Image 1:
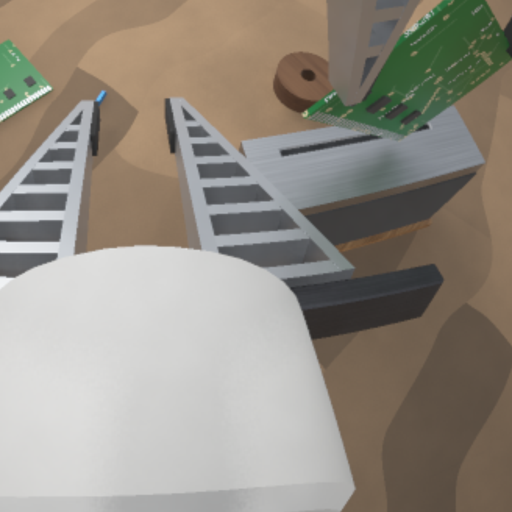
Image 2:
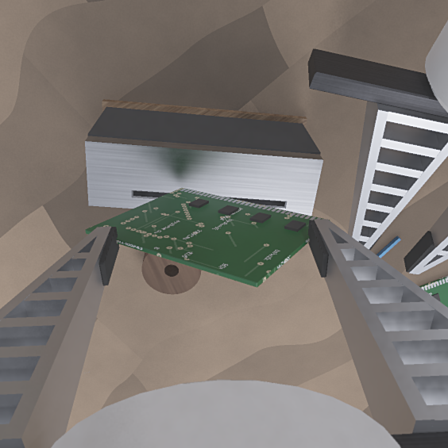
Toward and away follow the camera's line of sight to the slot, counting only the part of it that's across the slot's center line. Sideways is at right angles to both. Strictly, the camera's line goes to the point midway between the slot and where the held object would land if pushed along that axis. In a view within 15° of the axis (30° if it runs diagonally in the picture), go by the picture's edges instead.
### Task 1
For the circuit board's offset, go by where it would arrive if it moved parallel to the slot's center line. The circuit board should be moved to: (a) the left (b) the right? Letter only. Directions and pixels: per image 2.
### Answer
a
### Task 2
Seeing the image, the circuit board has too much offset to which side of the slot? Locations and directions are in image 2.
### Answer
The right
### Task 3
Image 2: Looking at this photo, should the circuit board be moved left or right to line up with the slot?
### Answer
It should be moved left.
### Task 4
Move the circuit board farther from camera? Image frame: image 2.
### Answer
Yes
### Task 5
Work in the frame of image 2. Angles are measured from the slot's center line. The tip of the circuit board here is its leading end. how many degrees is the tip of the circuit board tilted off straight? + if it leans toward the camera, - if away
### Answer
-10°
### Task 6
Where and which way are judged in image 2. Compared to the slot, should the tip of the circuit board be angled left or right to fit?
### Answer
Left.
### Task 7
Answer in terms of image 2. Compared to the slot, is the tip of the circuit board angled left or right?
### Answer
Right.
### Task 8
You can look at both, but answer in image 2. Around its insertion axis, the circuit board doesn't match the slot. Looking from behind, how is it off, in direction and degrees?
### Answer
Counter-clockwise by 7°
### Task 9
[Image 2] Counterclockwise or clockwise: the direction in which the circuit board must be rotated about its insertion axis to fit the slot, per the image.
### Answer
clockwise
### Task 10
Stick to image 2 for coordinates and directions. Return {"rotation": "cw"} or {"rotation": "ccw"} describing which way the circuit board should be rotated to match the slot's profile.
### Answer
{"rotation": "cw"}
